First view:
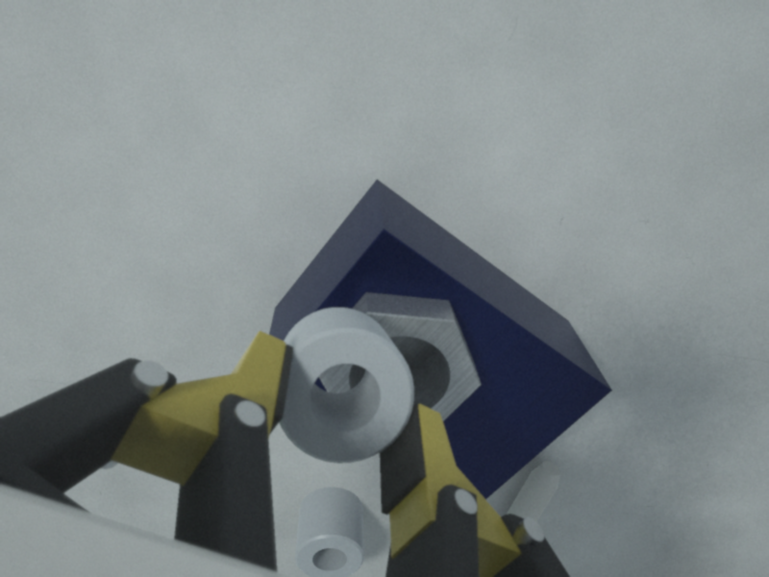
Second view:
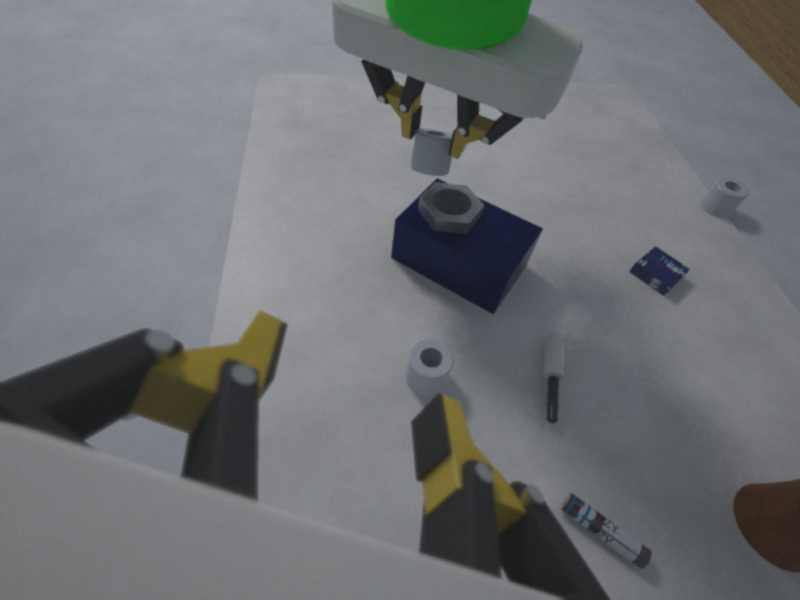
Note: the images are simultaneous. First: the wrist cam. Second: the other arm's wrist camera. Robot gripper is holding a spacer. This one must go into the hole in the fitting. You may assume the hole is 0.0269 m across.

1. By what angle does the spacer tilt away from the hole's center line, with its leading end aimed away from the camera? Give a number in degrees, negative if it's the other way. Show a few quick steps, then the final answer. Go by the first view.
Leading end at [337, 364]
20 mm back along its center line: [344, 391]
If it were straight, that would be at [335, 424]
The difference has a component of 27.7 px towards the camera
At about 3.98 px/mm, that's 27.7 / 3.98 = 7.0 mm
Its rear end leans asin(7.0 / 20) = 20° that way, so its leading end points away from the camera
Answer: 20
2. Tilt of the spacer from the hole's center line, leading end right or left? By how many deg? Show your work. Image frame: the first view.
Leading end at [337, 364]
20 mm back along its center line: [344, 391]
If it were straight, that would be at [335, 424]
The difference has a component of 10.8 px right
At about 5.09 px/mm, that's 10.8 / 5.09 = 2.1 mm
Its rear end leans asin(2.1 / 20) = 6° that way, so its leading end points left
Answer: 6° left
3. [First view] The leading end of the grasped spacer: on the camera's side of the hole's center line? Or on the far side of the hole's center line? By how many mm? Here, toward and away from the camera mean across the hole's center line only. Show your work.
The first view: leading end at [337, 364], hole at [399, 378]
The second view: leading end at [429, 169], hole at [452, 201]
Let g be the gap along the axis, d the offset away from the first view's camera, and s the offset to the right in the first view
s ≈ -15.1 mm
In the first view it looks -4.9 mm out along the axis: 0.61 g + 0.79 d + 0.06 s = -4.9
In the second view it looks 17.7 mm out along the axis: 0.77 g - 0.61 d + 0.21 s = 17.7
Solving: g = 14.3 mm, d = -16.1 mm
Answer: 16.1 mm to the camera's side
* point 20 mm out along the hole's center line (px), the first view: [406, 431]
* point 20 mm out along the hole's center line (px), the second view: [457, 178]
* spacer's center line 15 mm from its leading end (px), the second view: [433, 147]
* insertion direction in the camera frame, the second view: [-0.07, 0.61, 0.79]
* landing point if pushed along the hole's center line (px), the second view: [426, 186]
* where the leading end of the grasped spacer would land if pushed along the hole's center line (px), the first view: [338, 330]
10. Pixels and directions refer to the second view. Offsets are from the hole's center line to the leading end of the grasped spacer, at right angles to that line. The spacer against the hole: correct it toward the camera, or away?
toward the camera
